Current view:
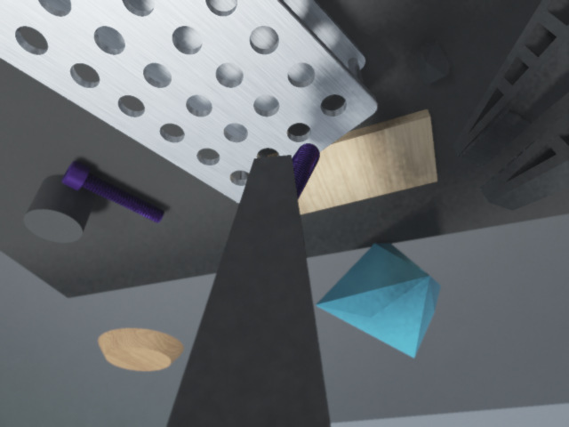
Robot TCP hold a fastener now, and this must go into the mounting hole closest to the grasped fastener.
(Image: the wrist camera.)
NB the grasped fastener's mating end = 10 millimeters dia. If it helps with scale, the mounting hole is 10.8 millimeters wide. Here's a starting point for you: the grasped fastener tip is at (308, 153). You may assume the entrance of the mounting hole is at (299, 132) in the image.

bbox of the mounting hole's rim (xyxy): [286, 122, 311, 142]
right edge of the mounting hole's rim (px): (311, 131)
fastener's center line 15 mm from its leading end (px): (300, 167)
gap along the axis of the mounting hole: 14.4 mm
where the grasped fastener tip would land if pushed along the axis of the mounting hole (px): (307, 132)
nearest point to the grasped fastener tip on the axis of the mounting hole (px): (300, 154)

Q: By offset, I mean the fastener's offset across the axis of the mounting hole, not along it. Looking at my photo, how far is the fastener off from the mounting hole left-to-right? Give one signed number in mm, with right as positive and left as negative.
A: +3.6 mm

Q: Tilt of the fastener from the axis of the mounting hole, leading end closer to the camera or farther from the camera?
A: farther
